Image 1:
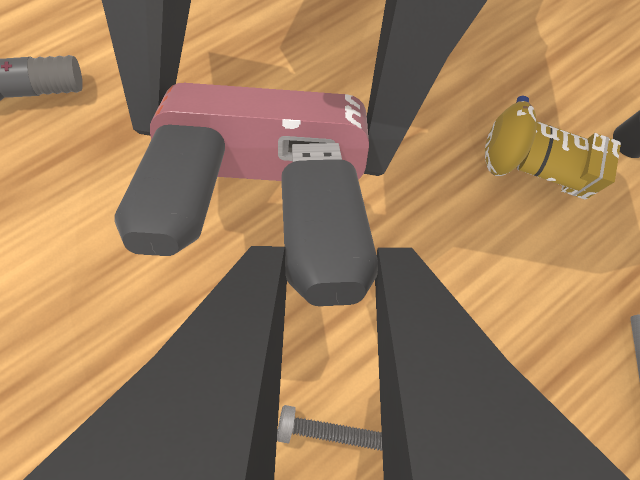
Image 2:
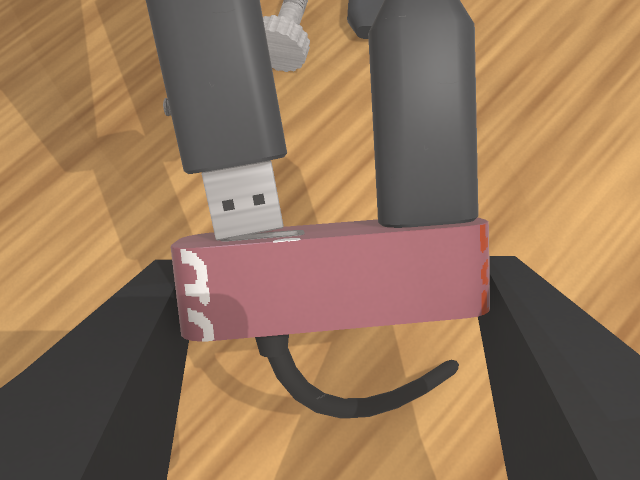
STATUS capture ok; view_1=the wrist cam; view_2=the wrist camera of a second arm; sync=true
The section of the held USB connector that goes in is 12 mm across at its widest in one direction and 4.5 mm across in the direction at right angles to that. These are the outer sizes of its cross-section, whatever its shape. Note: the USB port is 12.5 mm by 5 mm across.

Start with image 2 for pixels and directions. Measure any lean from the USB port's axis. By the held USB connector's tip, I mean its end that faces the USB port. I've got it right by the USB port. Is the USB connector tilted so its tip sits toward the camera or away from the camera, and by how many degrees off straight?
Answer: Tip away from the camera, 2°

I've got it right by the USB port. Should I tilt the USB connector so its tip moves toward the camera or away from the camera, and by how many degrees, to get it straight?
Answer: Tip toward the camera, 2°

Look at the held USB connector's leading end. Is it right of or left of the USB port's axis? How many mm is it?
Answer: 2.2 mm left

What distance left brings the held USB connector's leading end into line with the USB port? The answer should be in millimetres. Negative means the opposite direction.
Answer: -2.2

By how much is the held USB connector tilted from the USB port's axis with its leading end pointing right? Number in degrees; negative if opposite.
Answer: 6

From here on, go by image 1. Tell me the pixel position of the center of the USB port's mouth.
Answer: [306, 149]

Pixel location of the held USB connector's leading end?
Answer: [315, 150]

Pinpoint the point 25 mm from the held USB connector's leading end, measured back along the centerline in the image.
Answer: [323, 208]

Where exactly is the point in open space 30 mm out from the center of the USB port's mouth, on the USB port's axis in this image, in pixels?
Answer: [300, 224]

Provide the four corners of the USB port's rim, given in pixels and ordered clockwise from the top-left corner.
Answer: [282, 139], [331, 143], [330, 159], [282, 156]

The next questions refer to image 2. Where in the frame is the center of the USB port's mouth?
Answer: [263, 235]

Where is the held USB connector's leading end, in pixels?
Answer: [250, 232]

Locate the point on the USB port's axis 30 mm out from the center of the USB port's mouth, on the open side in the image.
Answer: [247, 61]

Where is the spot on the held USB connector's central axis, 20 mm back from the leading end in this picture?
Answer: [227, 118]

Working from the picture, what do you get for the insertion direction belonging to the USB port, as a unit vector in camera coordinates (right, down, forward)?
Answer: [0.07, 0.98, 0.17]

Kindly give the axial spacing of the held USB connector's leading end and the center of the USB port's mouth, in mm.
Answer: 0.8

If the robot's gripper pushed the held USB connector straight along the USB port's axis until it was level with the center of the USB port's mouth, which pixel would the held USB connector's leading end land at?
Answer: [250, 236]

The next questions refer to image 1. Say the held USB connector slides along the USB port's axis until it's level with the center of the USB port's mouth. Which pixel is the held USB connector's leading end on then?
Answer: [315, 149]

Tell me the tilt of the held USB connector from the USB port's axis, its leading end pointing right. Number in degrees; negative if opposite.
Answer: -6
